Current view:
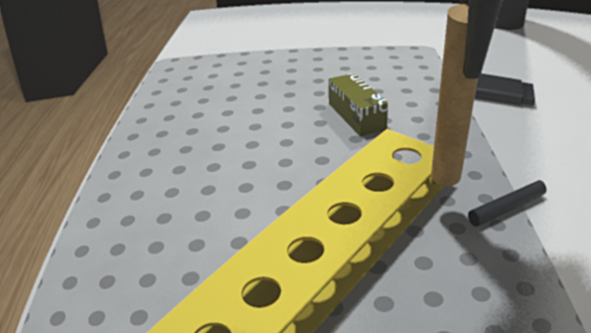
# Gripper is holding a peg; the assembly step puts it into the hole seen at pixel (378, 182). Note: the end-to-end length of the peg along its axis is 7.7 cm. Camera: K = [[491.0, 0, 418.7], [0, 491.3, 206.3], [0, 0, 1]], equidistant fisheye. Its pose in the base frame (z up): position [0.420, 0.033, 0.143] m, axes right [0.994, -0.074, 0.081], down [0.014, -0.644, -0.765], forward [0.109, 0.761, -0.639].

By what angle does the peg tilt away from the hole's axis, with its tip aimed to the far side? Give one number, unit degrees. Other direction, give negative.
+11

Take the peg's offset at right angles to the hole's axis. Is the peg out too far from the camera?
Yes

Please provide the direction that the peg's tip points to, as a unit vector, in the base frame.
[0.04, 0.19, -0.98]

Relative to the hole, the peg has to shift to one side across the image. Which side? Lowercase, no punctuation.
left

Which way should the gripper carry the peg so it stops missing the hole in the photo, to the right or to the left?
It should carry it to the left.

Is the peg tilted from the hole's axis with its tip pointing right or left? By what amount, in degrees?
1° right

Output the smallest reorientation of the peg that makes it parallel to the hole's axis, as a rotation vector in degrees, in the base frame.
[-11, 2, 0]

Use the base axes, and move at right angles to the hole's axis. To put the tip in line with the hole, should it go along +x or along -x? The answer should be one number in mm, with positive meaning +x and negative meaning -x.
-28.7
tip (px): (446, 175)
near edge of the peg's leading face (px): (445, 186)
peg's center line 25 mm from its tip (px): (452, 131)
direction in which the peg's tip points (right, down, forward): [-0.05, 0.63, 0.77]
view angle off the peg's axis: 43°
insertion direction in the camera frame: [-0.08, 0.76, 0.64]
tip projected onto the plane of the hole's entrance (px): (445, 180)
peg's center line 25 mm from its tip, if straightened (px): (453, 124)
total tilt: 11°
